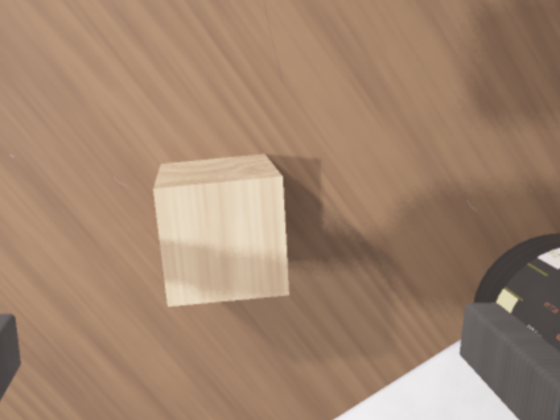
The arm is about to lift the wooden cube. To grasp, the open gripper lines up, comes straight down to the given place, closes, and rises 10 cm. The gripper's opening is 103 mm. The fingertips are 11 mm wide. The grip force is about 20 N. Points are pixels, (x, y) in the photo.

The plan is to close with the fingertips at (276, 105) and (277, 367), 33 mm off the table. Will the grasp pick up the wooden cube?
Yes
